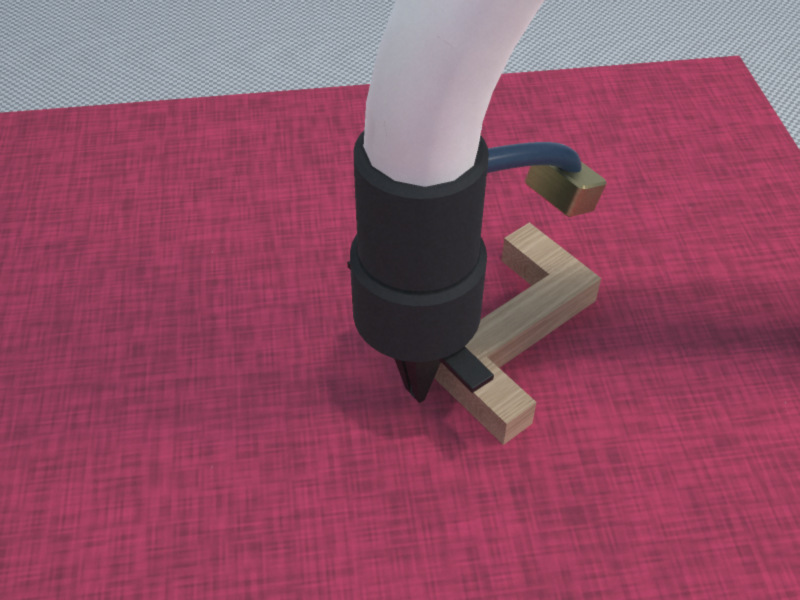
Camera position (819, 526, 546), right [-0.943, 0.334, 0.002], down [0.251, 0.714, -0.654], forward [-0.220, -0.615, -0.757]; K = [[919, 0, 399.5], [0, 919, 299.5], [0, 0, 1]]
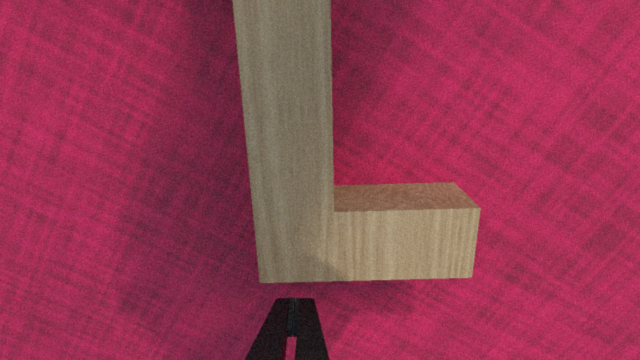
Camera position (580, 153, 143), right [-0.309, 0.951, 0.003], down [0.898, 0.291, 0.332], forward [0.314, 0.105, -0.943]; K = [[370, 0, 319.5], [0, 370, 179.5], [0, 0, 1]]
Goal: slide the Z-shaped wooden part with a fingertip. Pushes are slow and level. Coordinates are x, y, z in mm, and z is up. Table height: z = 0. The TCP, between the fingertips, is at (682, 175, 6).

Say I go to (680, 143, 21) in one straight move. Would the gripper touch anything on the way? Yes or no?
No
